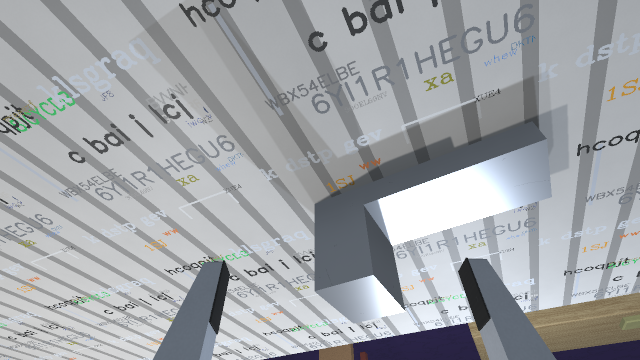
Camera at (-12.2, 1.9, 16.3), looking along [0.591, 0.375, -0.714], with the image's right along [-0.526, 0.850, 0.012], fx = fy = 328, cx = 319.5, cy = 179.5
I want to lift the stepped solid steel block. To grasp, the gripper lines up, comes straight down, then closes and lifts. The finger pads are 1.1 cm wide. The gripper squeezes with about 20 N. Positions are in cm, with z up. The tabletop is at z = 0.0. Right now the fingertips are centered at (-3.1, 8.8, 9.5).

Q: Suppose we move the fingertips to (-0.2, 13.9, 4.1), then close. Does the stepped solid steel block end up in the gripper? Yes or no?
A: No

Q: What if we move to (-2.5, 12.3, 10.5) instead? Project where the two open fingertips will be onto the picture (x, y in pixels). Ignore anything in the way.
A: (297, 316) and (515, 313)

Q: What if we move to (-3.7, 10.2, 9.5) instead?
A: (266, 269) and (497, 266)

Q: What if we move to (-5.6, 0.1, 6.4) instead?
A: (12, 69) and (305, 66)

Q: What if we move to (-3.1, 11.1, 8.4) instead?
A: (281, 259) and (490, 256)

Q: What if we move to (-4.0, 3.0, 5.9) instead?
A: (110, 133) and (347, 131)

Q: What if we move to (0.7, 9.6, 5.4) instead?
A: (231, 237) and (396, 235)
